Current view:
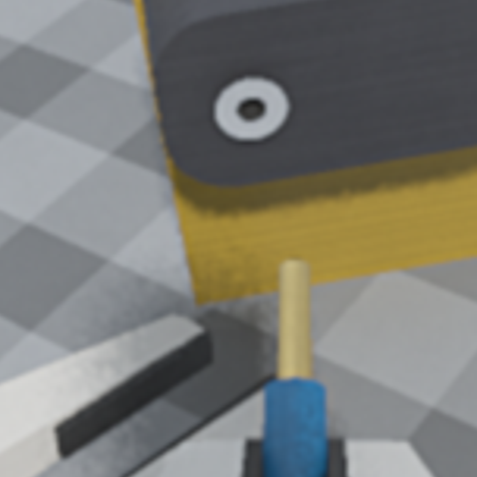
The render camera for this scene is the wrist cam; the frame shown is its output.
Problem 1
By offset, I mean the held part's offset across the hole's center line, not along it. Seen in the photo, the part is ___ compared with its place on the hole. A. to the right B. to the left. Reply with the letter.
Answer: A

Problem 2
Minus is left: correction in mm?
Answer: -1 mm

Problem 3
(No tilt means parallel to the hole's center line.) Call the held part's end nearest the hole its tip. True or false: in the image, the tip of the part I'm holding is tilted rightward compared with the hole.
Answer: True

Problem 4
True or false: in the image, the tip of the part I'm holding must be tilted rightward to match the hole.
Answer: False

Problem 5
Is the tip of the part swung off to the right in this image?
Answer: Yes.

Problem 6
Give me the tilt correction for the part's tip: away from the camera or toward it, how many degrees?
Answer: Away from the camera, 13°

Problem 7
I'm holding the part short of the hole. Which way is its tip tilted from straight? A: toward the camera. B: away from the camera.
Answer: A

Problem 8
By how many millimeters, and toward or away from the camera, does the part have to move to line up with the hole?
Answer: 4 mm away from the camera.
